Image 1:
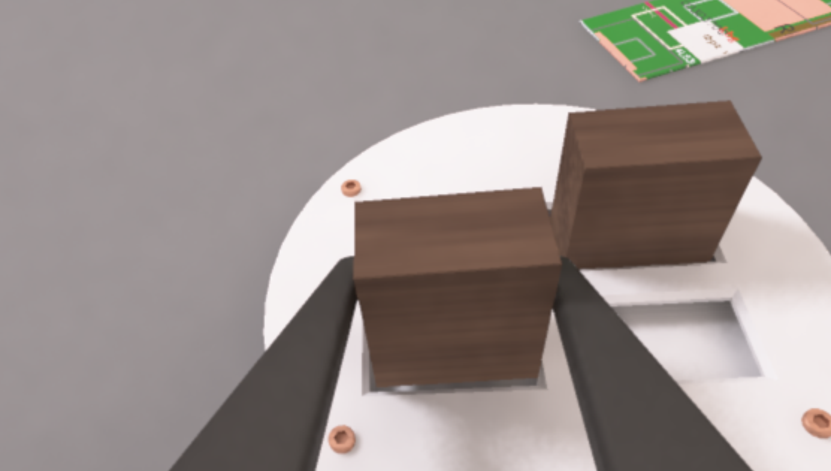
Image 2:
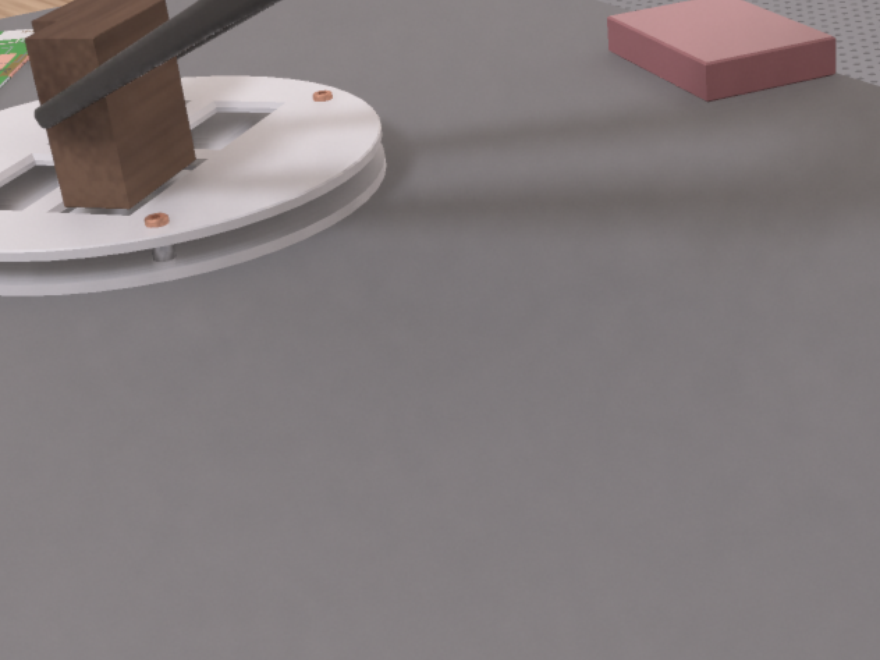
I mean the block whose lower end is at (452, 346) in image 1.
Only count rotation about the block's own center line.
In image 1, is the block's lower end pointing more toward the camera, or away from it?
Away
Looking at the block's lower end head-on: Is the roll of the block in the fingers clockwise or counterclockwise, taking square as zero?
Clockwise
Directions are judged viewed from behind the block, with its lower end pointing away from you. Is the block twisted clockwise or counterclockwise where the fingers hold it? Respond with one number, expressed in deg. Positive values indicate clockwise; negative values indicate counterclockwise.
-5
